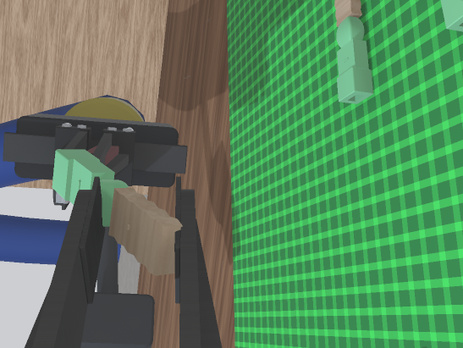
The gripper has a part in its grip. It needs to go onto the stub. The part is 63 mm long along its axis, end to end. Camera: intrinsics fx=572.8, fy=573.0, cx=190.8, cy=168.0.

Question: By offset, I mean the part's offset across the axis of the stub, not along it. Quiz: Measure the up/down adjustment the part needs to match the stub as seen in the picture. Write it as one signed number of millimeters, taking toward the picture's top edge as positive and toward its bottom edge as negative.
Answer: -8.8 mm
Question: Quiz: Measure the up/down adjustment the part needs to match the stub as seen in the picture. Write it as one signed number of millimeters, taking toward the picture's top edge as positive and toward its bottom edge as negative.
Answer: -8.8 mm
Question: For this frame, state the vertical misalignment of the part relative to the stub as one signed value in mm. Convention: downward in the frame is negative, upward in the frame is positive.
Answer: +8.8 mm
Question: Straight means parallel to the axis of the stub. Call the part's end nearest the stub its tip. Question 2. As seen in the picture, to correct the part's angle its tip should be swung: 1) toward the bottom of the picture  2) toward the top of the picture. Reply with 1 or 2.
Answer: 1
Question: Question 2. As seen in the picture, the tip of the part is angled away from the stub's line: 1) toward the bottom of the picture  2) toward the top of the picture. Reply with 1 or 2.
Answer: 2
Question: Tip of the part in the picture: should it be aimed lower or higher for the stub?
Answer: lower
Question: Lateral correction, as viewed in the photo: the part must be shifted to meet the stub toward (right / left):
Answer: Left
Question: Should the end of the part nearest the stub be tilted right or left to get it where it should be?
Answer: right
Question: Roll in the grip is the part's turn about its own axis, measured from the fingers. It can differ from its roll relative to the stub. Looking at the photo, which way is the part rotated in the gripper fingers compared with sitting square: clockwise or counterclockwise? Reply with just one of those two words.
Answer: clockwise
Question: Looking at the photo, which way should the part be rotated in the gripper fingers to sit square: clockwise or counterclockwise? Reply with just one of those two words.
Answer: counterclockwise
